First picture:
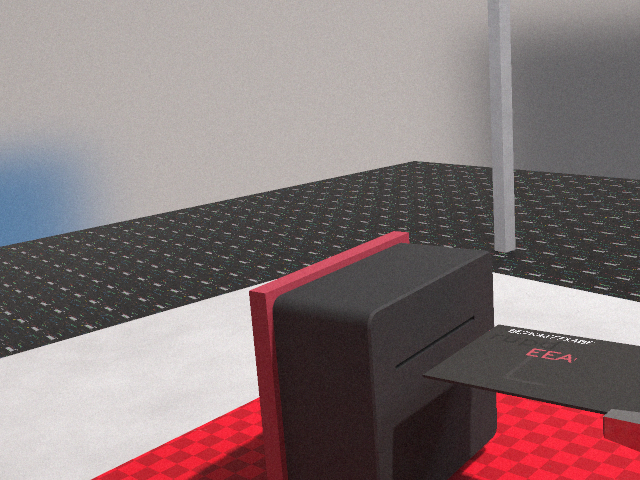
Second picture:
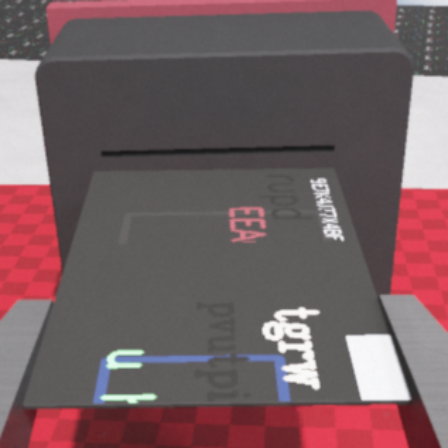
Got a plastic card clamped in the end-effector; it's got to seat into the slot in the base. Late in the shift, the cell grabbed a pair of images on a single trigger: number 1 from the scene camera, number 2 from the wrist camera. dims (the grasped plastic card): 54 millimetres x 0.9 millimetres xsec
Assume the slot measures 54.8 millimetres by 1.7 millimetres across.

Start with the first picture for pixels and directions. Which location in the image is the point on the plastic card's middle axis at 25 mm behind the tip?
[532, 361]
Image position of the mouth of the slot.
[437, 341]
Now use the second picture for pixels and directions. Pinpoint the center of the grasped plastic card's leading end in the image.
[214, 171]
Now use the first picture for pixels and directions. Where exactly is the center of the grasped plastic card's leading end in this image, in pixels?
[462, 348]
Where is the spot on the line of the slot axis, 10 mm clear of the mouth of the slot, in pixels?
[463, 345]
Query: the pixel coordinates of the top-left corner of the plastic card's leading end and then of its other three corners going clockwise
[424, 373], [496, 325], [496, 327], [424, 375]
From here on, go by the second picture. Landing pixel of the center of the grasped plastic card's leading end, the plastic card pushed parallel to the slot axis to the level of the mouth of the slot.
[213, 155]
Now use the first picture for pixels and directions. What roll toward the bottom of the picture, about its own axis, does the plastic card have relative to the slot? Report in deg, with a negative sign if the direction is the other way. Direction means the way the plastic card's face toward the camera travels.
-0.7
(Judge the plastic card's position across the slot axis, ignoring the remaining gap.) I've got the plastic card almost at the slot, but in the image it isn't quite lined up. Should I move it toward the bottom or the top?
top
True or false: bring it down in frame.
False
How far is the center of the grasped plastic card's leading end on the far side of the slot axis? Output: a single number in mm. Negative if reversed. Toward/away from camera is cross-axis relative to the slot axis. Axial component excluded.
-0.5
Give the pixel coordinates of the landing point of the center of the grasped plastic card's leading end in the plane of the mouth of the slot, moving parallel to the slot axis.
[436, 344]
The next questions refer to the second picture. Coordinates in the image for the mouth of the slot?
[217, 151]
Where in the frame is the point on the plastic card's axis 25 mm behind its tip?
[214, 218]
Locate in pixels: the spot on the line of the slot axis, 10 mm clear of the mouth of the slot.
[218, 167]
